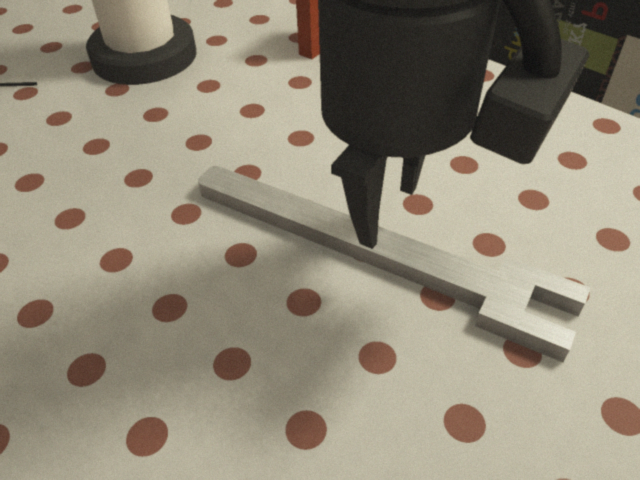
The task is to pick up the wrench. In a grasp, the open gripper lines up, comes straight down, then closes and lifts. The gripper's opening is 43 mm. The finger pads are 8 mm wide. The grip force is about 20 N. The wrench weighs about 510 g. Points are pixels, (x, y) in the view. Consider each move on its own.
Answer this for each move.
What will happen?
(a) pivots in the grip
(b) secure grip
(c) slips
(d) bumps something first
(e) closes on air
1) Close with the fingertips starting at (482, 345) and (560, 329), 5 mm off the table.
a
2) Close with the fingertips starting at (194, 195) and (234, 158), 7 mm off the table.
a
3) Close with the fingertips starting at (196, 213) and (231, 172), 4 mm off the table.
a
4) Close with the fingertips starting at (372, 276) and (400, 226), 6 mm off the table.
b
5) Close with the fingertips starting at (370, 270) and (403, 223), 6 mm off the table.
b
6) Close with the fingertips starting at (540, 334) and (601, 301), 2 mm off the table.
d
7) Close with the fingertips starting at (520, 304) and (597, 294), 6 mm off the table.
d
